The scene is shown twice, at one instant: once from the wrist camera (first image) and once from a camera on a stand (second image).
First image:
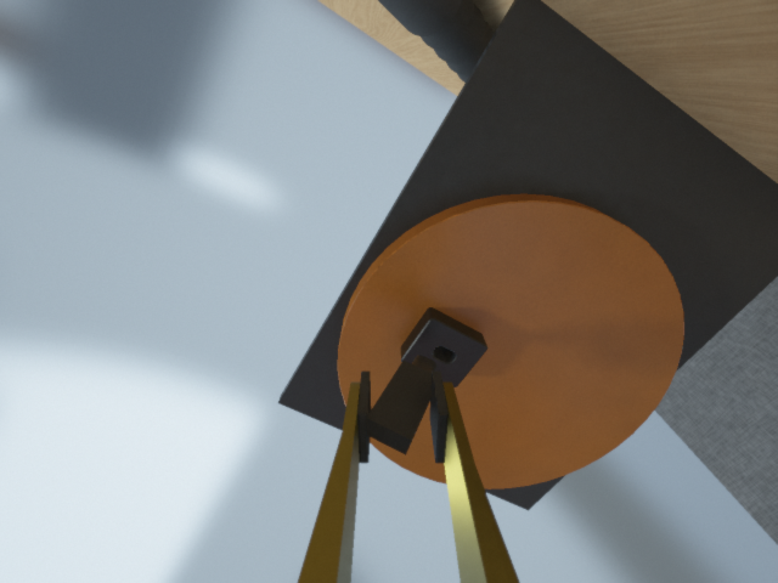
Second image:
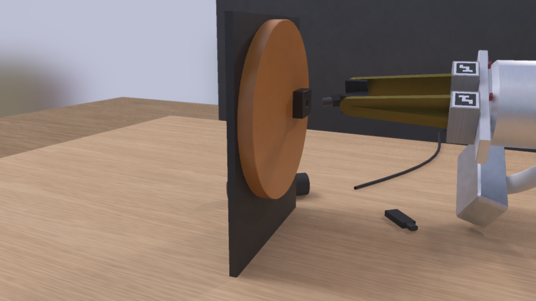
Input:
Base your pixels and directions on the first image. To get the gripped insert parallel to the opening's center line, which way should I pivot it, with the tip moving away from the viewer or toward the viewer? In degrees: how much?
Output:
8 deg toward
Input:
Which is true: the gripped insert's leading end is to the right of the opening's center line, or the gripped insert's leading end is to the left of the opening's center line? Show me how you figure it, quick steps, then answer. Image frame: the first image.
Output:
Tip at (425, 363), opening at (444, 355)
Gap along the axis ≈ 9.4 mm
Pushed straight in, it lands at (423, 345)
Its miss has a component of 19.3 px to the left
Scale that way ≈ 3.18 px/mm
Offset = 19.3 / 3.18 = 6.1 mm
Answer: left
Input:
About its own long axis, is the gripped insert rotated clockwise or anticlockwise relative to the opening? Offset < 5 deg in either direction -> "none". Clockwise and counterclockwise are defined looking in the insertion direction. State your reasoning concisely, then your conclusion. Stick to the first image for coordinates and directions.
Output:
Across its tip, its midline runs from (414, 358) to (436, 368)
Matched to the opening, that would run from (415, 356) to (435, 370)
So it's rolled about 15° anticlockwise
Answer: anticlockwise
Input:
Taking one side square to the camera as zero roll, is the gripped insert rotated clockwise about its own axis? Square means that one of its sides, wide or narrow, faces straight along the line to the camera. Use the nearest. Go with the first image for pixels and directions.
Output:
no
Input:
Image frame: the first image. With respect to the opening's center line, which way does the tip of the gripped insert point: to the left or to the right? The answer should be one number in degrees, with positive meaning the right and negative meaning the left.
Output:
19
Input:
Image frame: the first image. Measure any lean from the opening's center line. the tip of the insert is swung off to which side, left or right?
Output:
right
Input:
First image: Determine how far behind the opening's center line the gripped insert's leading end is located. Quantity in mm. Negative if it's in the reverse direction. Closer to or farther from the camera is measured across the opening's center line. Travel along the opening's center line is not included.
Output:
-4.8
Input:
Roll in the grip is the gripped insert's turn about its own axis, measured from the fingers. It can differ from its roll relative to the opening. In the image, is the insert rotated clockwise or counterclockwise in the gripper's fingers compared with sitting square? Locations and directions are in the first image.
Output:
clockwise
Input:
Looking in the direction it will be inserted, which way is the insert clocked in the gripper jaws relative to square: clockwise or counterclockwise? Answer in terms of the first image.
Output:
Clockwise
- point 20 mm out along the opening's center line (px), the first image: (453, 396)
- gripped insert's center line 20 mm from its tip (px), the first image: (404, 402)
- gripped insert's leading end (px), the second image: (322, 102)
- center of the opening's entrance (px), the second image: (307, 103)
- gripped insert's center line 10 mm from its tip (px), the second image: (336, 100)
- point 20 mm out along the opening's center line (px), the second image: (335, 105)
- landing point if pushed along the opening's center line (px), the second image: (310, 101)
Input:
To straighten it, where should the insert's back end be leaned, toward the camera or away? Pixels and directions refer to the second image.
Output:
It should be leaned toward the camera.
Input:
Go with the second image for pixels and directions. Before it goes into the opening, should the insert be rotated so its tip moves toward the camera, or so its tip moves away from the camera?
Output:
It should be rotated so its tip moves away from the camera.
